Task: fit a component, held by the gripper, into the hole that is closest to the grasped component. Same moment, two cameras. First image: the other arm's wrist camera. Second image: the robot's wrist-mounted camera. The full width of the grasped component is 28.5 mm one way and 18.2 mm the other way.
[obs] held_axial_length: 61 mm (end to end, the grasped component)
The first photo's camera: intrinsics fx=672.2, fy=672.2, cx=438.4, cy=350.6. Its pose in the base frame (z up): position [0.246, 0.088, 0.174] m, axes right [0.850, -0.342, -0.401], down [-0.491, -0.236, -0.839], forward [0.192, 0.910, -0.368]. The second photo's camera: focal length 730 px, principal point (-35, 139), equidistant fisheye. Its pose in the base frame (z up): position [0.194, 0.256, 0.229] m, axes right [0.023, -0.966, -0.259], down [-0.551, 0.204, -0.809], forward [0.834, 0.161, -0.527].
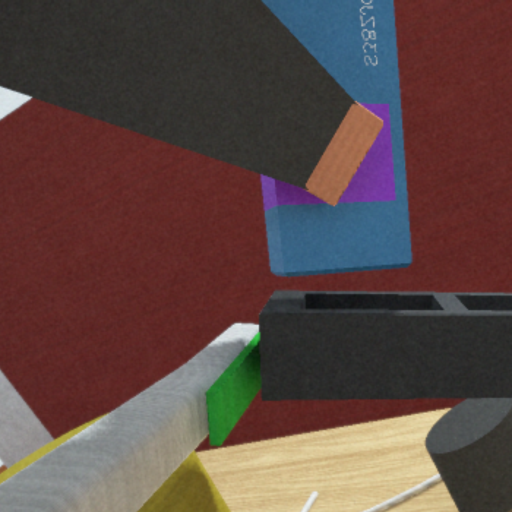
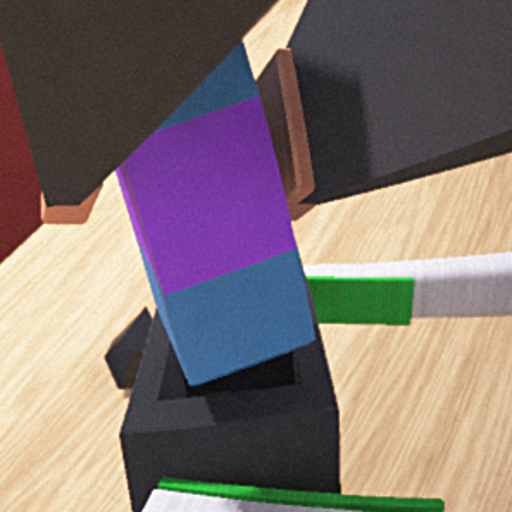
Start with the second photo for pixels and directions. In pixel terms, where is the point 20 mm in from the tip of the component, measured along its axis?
(197, 205)
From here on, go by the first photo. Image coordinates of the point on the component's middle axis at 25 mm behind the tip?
(330, 159)
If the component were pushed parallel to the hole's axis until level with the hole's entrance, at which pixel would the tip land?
(340, 301)
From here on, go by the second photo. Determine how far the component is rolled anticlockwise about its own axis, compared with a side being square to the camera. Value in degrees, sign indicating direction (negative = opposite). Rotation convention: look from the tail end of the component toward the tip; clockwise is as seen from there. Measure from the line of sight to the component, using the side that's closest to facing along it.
9
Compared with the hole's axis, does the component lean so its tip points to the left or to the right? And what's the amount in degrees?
6° right
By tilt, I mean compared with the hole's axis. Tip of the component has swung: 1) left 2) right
2
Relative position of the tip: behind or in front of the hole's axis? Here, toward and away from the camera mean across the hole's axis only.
in front
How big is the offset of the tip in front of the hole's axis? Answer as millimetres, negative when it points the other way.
7.1
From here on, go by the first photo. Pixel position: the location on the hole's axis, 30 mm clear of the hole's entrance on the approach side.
(372, 168)
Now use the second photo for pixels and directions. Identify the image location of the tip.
(228, 326)
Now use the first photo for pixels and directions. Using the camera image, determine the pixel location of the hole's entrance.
(371, 301)
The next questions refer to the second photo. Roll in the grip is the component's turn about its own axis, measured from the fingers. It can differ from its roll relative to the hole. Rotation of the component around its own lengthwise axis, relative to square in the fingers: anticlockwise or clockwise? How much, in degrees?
3° clockwise
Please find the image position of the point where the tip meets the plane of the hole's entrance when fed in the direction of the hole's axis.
(233, 366)
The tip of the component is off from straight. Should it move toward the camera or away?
toward
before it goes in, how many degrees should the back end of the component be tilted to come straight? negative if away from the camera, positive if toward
-5°
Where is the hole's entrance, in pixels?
(230, 347)
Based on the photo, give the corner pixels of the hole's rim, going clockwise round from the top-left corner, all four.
(175, 318), (288, 302), (301, 384), (157, 401)
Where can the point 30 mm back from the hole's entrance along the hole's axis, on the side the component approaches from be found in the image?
(204, 169)
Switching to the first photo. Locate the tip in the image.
(340, 271)
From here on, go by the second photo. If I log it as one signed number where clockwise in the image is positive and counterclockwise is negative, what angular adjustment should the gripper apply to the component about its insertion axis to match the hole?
15°
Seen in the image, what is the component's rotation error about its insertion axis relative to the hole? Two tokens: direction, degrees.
anticlockwise 15
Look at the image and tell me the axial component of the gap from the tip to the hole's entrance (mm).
6.9
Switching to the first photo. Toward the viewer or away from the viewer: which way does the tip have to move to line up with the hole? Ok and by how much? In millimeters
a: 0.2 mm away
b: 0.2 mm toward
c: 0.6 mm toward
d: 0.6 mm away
d
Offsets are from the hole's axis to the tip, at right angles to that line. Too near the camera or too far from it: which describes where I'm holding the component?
Too near the camera.
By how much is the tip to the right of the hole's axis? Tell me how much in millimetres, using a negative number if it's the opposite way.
-7.1
